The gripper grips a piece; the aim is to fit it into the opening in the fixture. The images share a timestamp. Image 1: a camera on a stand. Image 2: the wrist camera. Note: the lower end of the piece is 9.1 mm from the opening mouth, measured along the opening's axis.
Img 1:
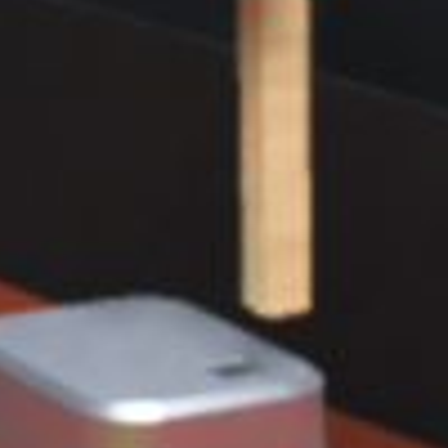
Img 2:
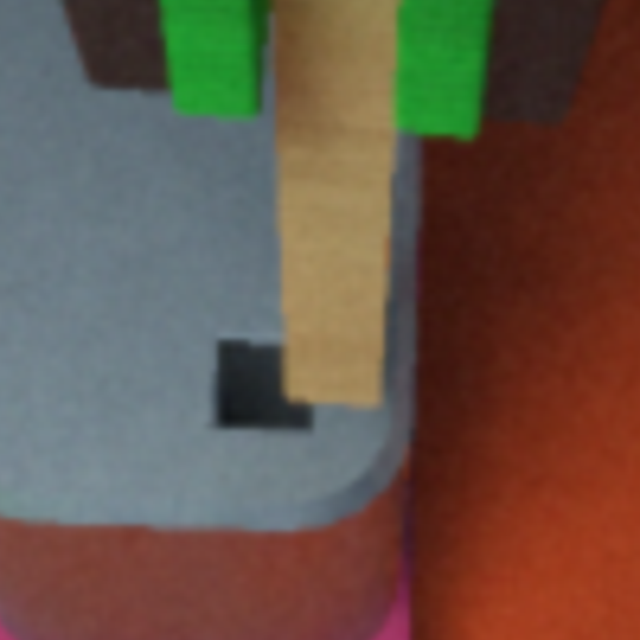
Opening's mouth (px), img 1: (236, 368)
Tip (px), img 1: (277, 309)
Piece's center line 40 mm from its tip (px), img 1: (273, 50)
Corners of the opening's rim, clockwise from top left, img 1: (201, 366), (246, 359), (271, 371), (225, 378)
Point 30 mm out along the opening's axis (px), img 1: (232, 177)
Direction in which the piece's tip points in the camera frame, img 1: [-0.02, 0.91, 0.40]
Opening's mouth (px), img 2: (263, 383)
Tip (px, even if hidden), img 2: (336, 363)
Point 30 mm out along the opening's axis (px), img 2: (252, 208)
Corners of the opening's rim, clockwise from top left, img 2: (217, 338), (312, 341), (309, 429), (212, 425)
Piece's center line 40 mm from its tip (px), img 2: (338, 98)
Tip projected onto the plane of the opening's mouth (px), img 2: (336, 410)
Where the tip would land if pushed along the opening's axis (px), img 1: (278, 366)
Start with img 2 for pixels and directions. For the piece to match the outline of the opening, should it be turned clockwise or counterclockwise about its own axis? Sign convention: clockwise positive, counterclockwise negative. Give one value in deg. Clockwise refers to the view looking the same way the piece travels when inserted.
-2
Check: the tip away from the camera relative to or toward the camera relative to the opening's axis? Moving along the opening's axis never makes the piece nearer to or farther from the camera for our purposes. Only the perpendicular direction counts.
Toward
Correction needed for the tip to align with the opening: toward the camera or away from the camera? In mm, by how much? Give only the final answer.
Away, 2.6 mm
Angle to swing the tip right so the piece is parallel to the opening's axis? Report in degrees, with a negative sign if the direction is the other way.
0
